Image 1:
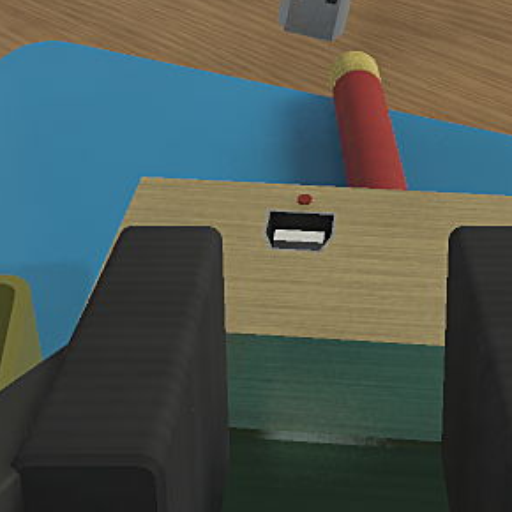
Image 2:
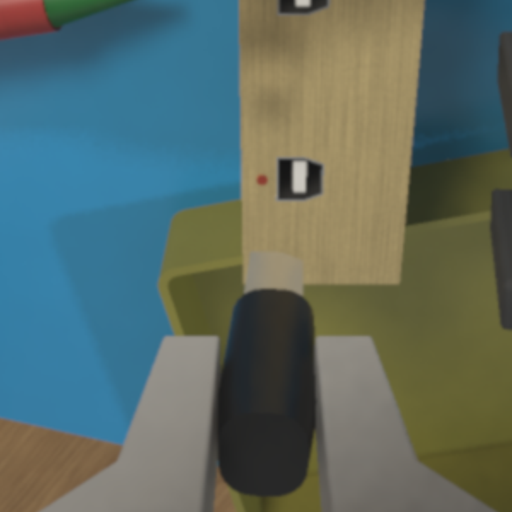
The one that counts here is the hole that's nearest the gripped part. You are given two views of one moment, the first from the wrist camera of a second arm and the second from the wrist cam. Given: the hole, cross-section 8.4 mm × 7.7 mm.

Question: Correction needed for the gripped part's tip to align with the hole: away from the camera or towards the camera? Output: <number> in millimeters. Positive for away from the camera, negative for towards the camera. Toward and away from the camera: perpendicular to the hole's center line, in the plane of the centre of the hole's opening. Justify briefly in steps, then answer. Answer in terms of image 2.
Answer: Image 2: tip at (276, 277), hole at (299, 179)
Image 1: tip at (310, 25), hole at (299, 230)
Let g be the gap along the axis, d the offset away from image 2's camera, and s the offset to the right in image 2
s ≈ -4.3 mm
In image 2 it looks 13.3 mm out along the axis: 0.54 g + 0.84 d + 0.03 s = 13.3
In image 1 it looks 24.2 mm out along the axis: 0.8 g + 0.04 d - 0.6 s = 24.2
Solving: g = 27.1 mm, d = -1.4 mm
Final answer: +1.4
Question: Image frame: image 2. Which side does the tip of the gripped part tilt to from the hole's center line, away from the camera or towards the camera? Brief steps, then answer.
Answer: If it were straight, the gripped part would be seen about 40° from end-on
It's seen about 29° from end-on
Its rear end leans 40 - 29 = 11° towards the camera, so its tip points away from the camera
Final answer: away
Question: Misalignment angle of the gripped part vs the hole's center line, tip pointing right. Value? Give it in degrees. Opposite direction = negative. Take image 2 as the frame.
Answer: +2
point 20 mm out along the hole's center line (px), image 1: (297, 95)
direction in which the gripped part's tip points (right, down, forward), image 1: [-0.21, 0.88, 0.43]
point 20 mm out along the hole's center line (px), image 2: (305, 251)
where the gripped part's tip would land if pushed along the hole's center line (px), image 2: (274, 173)
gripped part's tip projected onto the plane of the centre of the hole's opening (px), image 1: (311, 211)
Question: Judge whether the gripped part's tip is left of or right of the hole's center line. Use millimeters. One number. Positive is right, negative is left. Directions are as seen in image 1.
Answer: +1.6
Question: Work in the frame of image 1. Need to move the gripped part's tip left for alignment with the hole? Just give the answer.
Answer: yes
